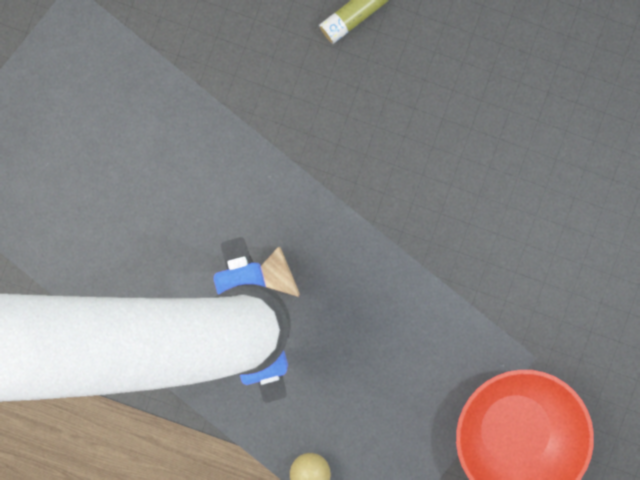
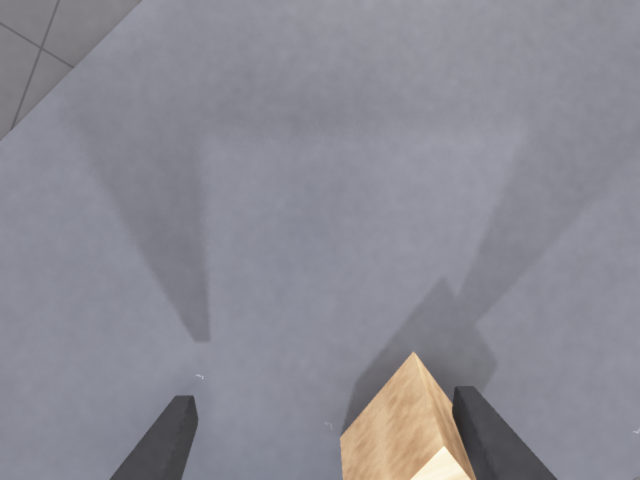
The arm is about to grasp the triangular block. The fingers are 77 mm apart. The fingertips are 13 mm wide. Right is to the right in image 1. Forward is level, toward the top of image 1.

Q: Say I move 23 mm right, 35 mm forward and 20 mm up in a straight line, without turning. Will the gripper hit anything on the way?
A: No
